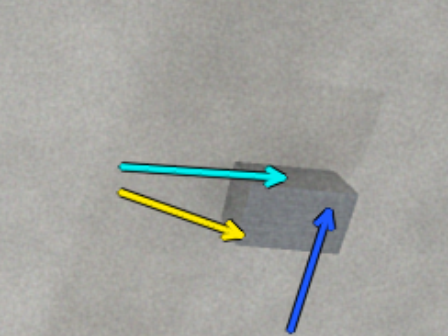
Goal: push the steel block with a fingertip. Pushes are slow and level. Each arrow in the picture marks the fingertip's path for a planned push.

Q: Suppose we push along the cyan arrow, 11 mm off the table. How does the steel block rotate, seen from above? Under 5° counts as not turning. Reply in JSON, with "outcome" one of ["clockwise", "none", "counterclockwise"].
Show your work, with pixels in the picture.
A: The push goes from (122, 166) to (282, 177).
In the picture, it goes mostly right.
The center of mass is at (285, 207).
The push's line passes above the center of mass.
Pushing right, above the center of mass, turns it clockwise.
Answer: {"outcome": "clockwise"}
